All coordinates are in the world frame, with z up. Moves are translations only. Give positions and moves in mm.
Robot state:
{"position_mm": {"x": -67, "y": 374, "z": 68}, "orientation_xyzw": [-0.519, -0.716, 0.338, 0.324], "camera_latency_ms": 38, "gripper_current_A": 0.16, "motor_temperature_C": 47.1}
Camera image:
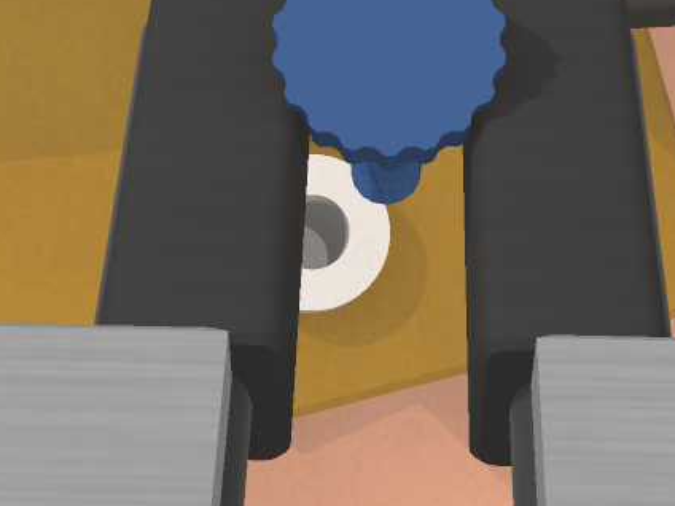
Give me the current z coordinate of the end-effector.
68

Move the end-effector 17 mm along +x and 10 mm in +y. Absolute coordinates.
{"x": -50, "y": 384, "z": 68}

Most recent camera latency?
38 ms
